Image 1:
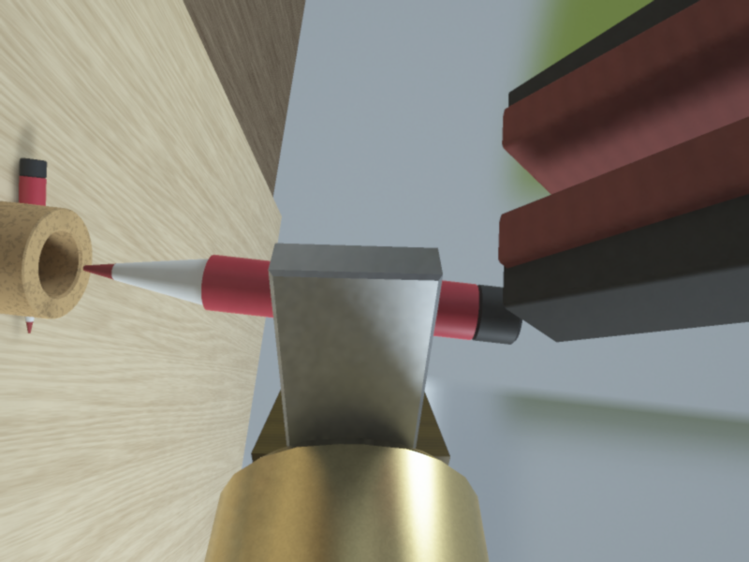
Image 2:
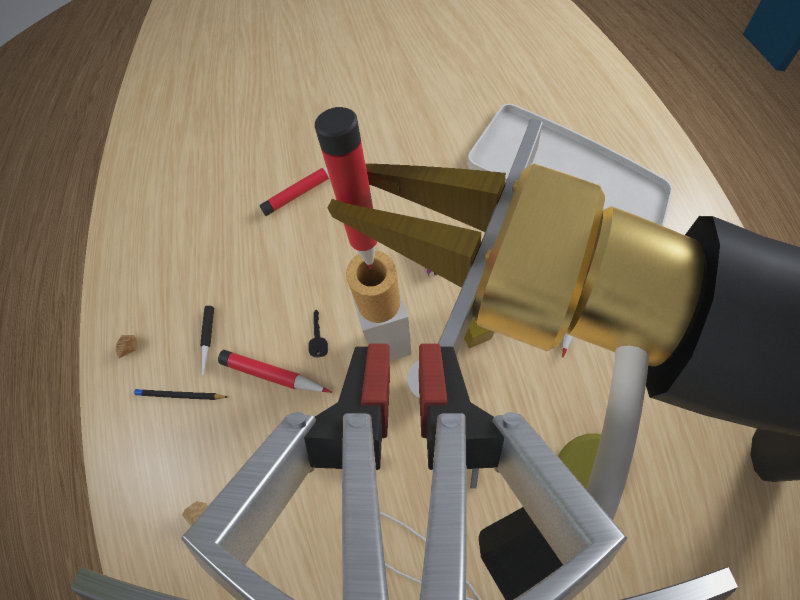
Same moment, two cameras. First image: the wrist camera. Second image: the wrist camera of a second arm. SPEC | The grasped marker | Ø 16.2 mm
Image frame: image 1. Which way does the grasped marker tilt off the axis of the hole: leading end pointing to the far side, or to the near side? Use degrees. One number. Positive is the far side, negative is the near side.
0

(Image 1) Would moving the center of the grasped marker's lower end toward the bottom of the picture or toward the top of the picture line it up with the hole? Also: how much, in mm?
0 mm

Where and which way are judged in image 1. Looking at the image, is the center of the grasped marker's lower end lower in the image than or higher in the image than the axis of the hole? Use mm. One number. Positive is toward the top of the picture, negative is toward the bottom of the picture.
0

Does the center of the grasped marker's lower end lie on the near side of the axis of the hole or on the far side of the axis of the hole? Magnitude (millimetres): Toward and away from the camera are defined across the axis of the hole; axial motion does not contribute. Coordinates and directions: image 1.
Near side, 1 mm

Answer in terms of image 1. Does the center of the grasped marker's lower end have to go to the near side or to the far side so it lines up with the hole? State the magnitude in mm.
Far side, 1 mm

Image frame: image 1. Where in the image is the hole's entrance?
(61, 263)

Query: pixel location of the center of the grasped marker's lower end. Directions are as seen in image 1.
(84, 268)

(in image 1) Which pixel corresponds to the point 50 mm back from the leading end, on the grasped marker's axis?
(256, 287)

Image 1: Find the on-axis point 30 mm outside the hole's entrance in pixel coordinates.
(164, 275)

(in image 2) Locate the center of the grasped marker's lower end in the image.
(371, 267)

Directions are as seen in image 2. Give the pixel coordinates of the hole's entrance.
(371, 272)

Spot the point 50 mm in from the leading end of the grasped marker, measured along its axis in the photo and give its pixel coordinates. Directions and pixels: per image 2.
(360, 225)

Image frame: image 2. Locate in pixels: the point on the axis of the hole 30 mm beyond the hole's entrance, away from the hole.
(365, 249)

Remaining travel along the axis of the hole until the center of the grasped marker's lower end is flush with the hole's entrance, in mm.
7 mm

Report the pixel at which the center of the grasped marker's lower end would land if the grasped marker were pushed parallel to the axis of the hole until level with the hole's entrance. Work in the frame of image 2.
(372, 272)

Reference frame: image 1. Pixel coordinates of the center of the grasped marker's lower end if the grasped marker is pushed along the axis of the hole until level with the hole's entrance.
(60, 265)

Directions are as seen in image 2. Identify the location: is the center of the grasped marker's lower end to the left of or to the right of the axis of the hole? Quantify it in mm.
Right, 1 mm

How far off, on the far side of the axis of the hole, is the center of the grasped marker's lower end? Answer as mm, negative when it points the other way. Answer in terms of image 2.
-1
